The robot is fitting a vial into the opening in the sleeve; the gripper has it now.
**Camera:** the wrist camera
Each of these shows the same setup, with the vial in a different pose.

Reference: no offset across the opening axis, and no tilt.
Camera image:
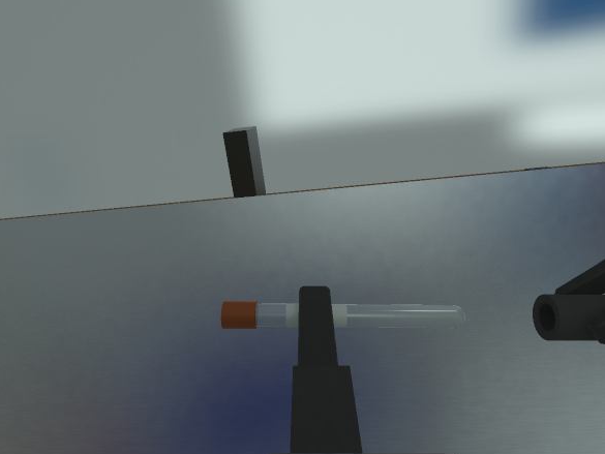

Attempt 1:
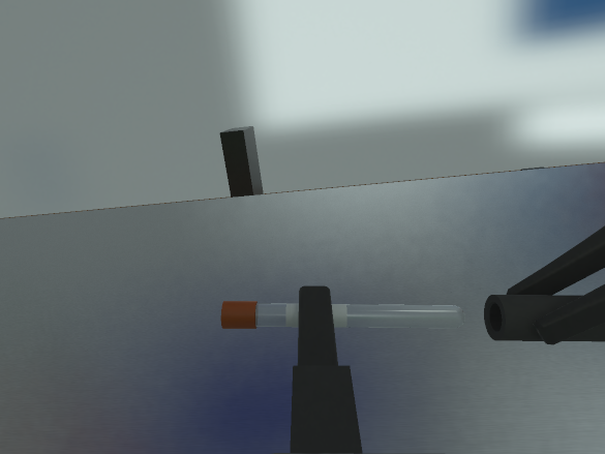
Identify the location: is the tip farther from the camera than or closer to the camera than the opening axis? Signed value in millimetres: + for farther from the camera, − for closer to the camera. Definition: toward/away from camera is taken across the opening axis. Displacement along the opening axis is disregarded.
0.2
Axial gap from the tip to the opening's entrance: 10.9 mm

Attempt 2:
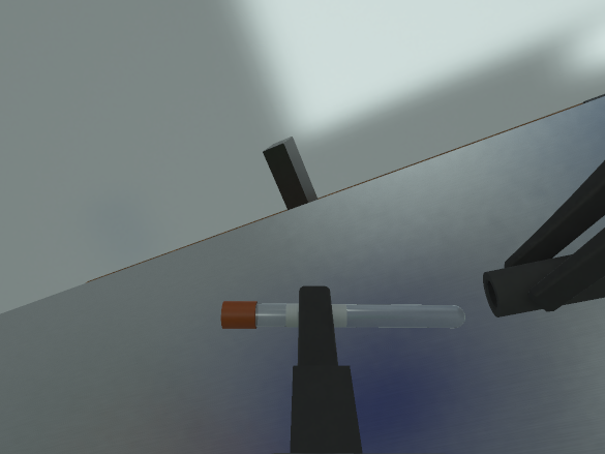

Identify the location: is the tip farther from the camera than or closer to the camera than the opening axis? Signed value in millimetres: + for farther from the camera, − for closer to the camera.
1.2
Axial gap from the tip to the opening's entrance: 10.8 mm

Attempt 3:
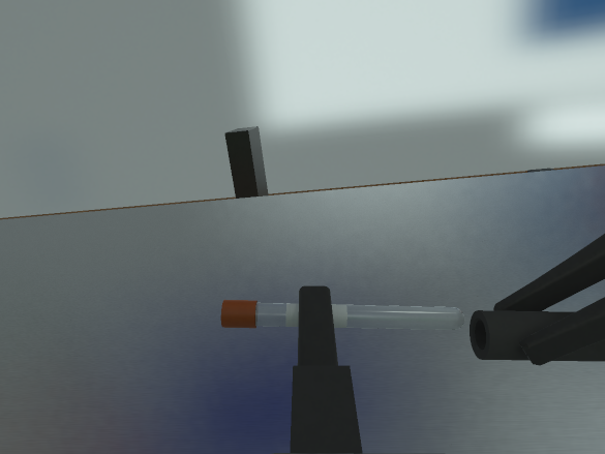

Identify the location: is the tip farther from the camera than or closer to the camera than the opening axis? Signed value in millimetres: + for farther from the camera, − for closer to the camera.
7.0
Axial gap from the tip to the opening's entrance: 2.3 mm

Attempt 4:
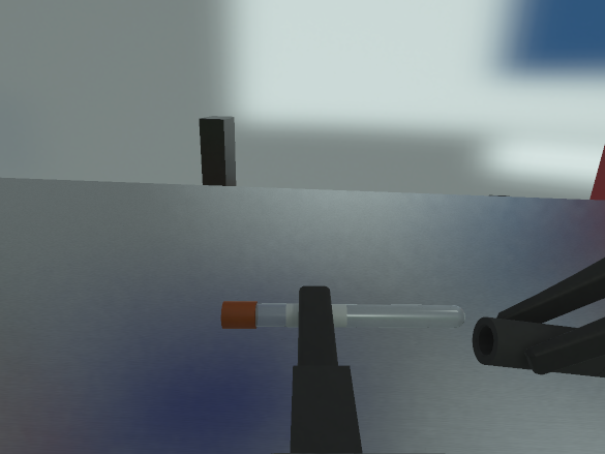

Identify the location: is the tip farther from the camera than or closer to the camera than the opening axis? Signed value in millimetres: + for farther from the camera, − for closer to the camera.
3.8
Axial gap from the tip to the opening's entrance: 5.9 mm

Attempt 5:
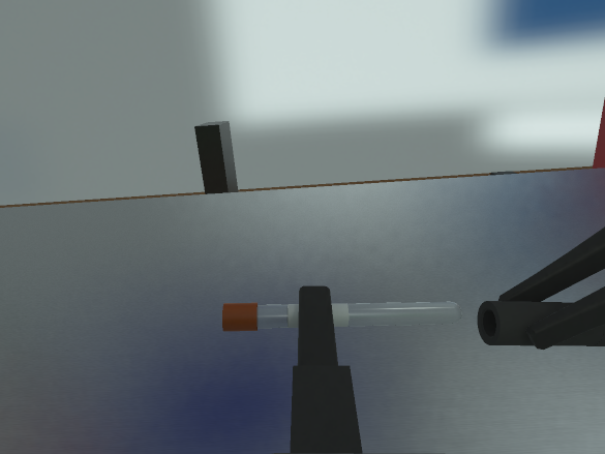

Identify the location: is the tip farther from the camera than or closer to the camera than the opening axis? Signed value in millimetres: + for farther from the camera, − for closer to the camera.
-2.5
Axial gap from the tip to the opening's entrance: 11.7 mm
